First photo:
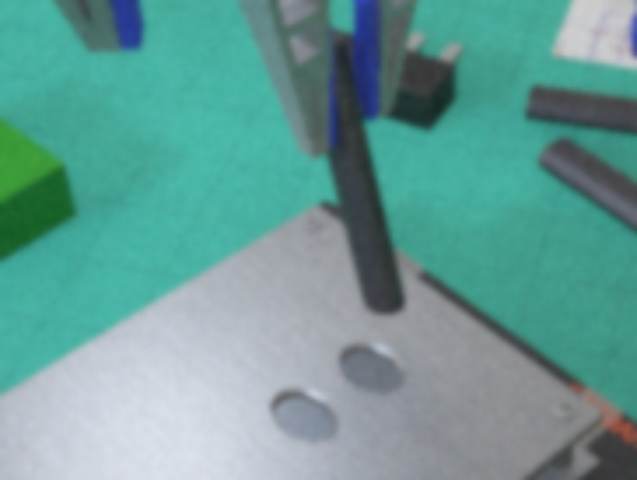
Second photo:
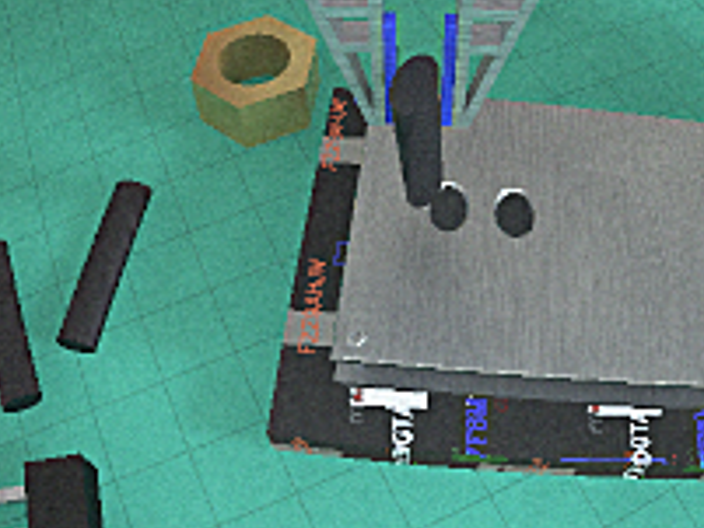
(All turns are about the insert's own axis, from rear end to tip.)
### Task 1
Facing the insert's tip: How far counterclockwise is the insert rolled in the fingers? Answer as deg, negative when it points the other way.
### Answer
23.1
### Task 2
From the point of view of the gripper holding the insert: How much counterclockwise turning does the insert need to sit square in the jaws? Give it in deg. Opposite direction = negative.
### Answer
23.1
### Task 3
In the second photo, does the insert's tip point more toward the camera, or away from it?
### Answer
Away
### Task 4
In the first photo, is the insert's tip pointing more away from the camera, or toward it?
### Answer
Away
